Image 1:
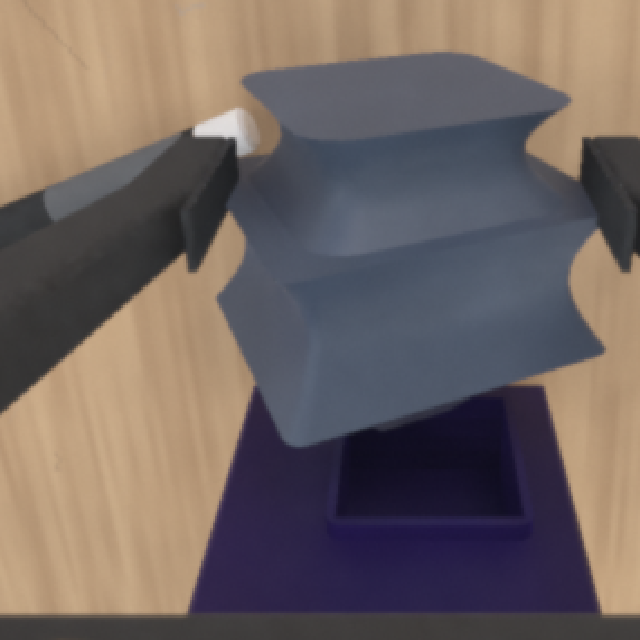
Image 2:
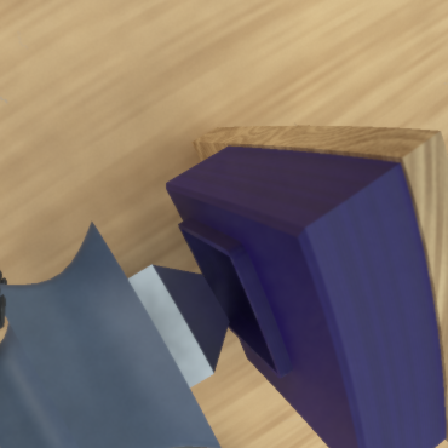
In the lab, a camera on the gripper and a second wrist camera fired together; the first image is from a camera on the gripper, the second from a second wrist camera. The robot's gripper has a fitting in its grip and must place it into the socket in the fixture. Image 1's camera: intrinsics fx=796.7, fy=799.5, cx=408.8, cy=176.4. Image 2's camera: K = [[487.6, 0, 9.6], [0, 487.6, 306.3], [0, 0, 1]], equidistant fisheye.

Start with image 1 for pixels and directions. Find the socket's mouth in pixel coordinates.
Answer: (427, 451)
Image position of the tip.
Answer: (400, 399)
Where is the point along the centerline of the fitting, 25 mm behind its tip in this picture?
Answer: (400, 285)
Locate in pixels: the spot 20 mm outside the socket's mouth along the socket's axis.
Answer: (428, 356)
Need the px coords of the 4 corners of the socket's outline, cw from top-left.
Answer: (348, 397), (503, 397), (524, 517), (334, 517)
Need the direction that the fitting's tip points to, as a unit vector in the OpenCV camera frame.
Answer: [0.00, 0.93, 0.37]
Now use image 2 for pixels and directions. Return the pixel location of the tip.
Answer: (211, 299)
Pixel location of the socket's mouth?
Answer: (228, 296)
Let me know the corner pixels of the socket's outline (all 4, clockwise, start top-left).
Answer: (180, 228), (229, 256), (278, 374), (226, 324)
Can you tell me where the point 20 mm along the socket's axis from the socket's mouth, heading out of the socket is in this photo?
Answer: (156, 340)
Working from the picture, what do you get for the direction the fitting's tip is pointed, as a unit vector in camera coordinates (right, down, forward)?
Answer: [0.84, -0.51, -0.19]
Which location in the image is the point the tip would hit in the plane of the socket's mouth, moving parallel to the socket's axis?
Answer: (216, 296)
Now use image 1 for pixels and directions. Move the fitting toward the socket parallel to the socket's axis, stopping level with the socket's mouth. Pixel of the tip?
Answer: (400, 405)
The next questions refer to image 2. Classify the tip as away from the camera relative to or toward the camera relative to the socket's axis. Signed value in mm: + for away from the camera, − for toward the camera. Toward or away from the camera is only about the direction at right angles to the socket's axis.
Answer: 13.6
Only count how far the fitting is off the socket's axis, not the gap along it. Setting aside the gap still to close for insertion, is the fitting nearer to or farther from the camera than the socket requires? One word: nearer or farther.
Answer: farther
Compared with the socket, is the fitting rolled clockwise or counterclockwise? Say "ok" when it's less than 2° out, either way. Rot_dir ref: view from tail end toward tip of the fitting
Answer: counterclockwise
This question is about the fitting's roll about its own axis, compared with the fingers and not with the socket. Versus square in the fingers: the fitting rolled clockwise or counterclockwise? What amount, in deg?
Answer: 25.2° counterclockwise
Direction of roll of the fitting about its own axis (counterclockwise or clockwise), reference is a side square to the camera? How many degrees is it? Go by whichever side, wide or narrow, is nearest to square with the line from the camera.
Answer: 1.9° clockwise
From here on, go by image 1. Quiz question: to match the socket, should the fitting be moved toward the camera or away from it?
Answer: Toward it
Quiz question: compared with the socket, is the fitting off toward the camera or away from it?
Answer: Away from it
